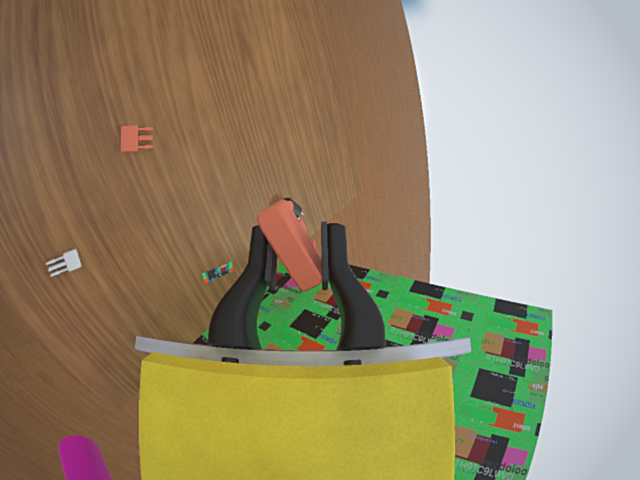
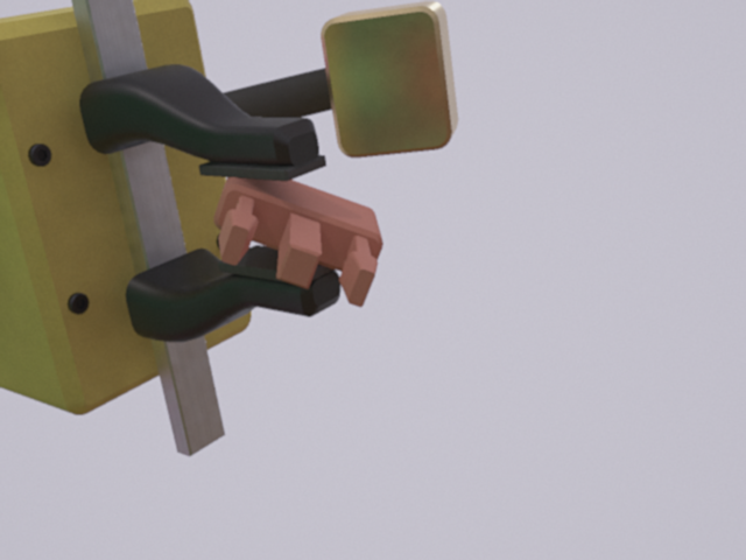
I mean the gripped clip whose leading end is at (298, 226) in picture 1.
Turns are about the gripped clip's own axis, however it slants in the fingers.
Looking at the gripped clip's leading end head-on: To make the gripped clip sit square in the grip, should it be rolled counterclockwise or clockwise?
counterclockwise
